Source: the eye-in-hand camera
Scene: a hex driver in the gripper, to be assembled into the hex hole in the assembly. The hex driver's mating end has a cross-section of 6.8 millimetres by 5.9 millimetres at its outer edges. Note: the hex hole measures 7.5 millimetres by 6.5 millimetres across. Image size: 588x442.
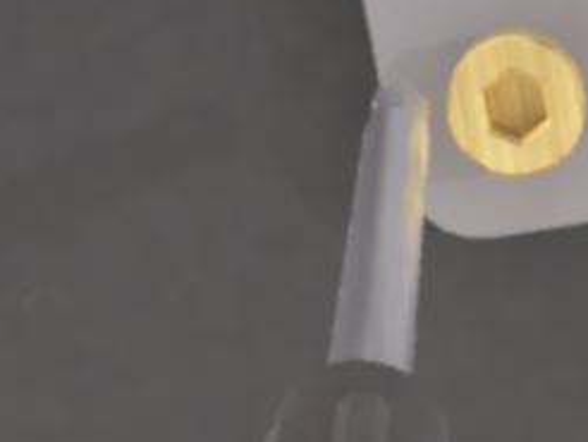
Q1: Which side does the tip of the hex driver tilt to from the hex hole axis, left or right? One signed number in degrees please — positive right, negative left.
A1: -1.4

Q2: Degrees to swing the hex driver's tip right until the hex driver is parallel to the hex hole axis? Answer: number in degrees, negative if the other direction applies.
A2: 1.4

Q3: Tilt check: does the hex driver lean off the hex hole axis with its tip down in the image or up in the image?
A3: up

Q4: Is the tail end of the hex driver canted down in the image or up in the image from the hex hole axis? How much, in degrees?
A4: down, 11.2°

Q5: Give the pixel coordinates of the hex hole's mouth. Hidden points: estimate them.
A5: (515, 107)

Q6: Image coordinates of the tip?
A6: (399, 108)

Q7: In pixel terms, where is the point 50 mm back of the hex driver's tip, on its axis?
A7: (379, 289)

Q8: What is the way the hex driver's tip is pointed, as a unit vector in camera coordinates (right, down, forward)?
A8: [-0.05, -0.54, 0.84]

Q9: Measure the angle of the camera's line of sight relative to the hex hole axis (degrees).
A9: 6.9°

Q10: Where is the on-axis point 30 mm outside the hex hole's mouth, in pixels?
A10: (510, 145)

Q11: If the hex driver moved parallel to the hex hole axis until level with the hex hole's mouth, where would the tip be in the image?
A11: (400, 108)
